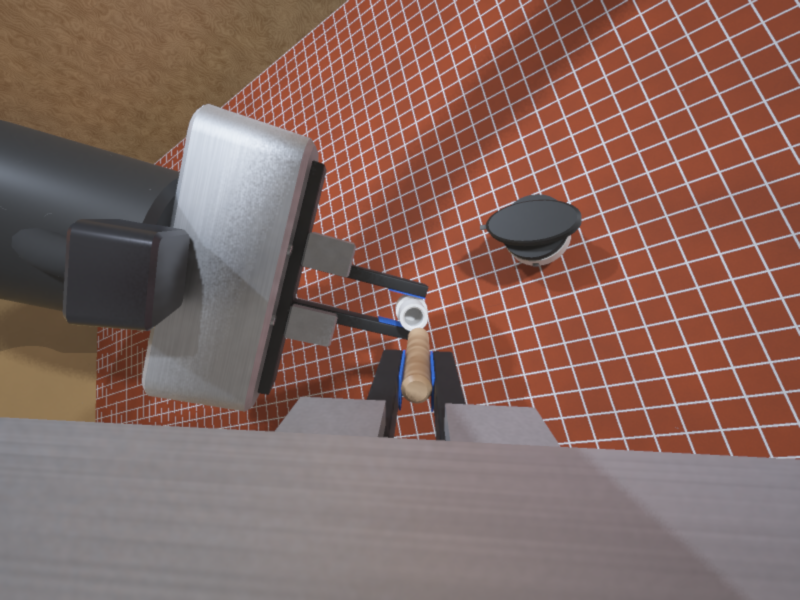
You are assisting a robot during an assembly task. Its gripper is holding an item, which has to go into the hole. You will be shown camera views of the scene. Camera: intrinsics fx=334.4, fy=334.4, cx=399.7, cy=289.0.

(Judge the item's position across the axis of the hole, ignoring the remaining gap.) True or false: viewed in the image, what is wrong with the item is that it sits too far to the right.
False
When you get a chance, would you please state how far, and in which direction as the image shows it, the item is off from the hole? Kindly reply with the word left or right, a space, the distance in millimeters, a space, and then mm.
left 1.1 mm
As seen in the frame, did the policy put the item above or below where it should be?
Above
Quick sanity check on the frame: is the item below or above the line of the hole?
Above
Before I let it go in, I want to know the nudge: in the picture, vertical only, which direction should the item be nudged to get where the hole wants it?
Down
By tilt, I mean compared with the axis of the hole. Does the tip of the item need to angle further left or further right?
Further left
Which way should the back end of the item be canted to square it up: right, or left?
It should be canted right.
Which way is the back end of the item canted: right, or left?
It's canted left.
